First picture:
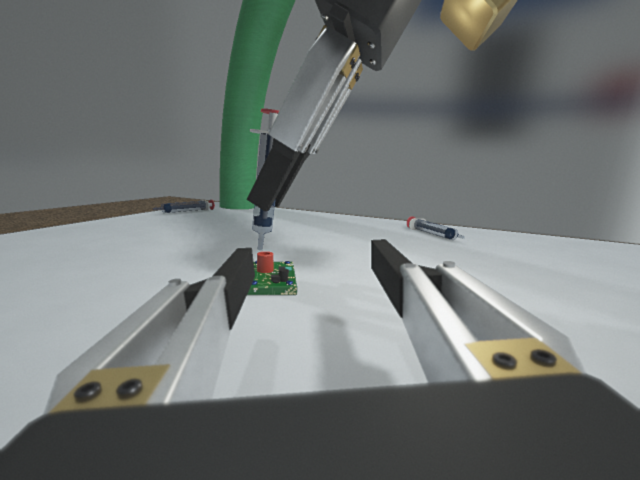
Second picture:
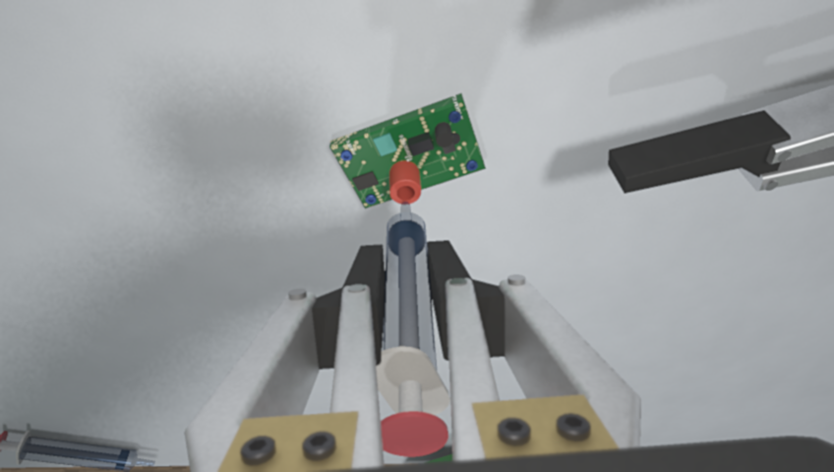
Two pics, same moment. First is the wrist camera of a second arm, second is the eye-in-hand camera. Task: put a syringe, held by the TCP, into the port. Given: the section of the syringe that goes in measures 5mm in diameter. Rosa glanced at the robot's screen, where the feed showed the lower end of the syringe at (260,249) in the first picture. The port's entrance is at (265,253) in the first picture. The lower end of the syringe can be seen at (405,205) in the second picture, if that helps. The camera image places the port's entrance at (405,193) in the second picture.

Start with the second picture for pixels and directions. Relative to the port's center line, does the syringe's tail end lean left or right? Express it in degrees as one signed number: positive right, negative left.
-1

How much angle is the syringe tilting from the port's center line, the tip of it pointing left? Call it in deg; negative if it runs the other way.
-1

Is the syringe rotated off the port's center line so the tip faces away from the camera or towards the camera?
Away

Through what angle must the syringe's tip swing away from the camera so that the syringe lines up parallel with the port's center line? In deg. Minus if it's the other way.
-5

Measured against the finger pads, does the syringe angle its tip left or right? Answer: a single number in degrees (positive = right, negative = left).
+1

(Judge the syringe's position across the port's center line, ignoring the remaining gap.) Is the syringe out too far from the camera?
Yes

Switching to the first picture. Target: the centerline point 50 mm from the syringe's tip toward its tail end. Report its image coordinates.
(266,187)

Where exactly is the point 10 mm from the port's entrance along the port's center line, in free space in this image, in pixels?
(265,241)

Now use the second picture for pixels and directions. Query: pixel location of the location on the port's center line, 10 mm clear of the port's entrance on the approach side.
(406,207)

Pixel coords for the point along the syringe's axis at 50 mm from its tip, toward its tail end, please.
(407,285)

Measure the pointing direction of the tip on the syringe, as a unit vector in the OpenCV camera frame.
[-0.03, -0.61, 0.79]

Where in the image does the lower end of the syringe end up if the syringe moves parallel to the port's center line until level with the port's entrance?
(405,201)

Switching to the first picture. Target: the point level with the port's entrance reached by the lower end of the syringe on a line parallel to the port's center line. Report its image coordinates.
(260,252)

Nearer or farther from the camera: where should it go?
nearer

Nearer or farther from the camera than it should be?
farther
